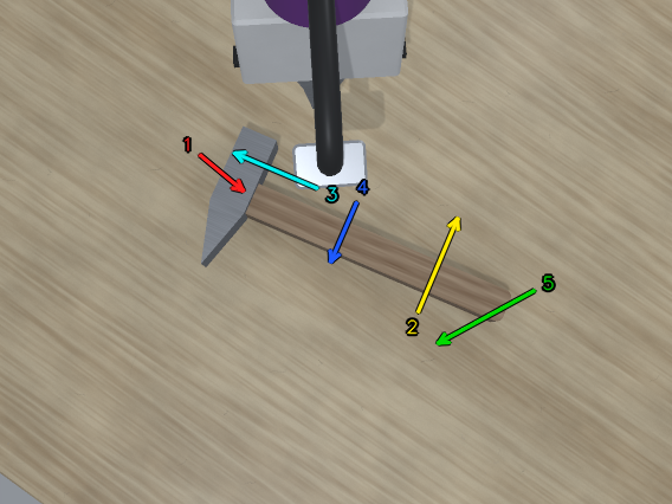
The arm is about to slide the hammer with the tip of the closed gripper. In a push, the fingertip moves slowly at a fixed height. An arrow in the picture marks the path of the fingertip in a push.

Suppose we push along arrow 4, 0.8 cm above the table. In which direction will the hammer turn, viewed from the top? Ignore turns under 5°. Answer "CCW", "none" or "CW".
CW
